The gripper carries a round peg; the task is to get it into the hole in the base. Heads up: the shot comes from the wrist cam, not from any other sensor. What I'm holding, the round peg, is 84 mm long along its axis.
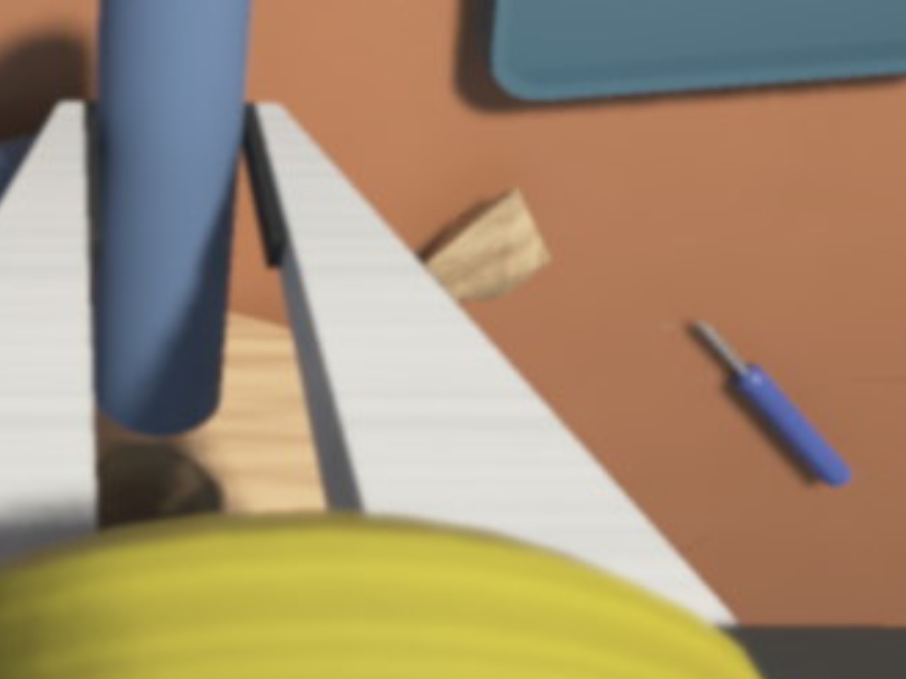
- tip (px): (156, 399)
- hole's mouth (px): (151, 494)
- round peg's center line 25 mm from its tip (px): (161, 282)
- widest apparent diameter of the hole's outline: 141 px
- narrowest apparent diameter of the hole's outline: 111 px
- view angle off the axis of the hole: 42 deg
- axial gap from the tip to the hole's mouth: 22 mm
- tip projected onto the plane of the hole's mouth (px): (151, 488)
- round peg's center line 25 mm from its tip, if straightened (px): (164, 285)
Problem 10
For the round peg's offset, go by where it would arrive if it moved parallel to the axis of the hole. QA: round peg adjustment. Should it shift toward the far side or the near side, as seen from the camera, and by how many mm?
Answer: Near side, 1 mm
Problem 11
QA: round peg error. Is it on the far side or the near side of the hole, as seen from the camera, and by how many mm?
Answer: Far side, 1 mm
